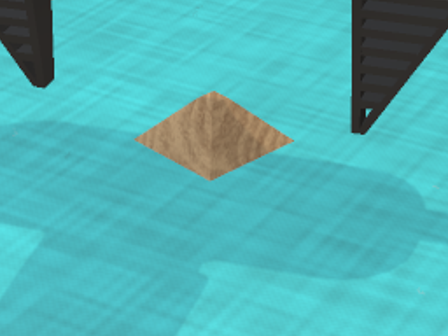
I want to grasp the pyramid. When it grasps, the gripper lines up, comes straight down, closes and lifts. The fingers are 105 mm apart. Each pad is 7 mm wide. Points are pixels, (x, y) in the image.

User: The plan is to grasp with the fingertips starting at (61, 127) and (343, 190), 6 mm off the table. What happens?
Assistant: The fingers miss it, and close on air.
